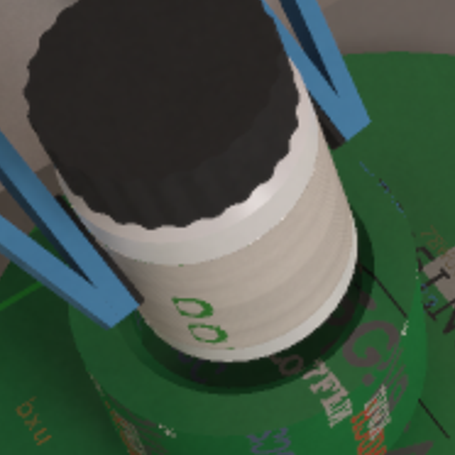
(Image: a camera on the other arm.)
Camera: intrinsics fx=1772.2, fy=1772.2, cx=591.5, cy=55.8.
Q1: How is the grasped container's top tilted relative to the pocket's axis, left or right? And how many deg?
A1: 5° left
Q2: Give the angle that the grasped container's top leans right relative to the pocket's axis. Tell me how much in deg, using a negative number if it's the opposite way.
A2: -5
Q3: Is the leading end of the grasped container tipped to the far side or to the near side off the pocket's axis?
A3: far side
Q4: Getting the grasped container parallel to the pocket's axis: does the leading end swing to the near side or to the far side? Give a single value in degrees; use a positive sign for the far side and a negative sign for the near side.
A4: -2
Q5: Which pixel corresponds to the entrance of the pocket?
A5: x=243, y=275
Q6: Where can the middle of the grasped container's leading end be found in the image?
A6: x=247, y=261
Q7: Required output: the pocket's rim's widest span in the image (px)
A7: 239
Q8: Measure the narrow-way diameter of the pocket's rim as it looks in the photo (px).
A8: 200
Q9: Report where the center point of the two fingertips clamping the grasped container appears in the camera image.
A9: x=242, y=222
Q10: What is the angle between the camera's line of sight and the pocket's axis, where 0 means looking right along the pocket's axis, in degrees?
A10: 31
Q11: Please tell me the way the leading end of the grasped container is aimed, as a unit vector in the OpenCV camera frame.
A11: [0.06, 0.54, 0.84]
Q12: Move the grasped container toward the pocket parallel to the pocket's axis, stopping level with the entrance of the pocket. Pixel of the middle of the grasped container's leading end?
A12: x=249, y=270
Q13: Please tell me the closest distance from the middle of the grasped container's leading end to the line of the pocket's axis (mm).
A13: 1.1
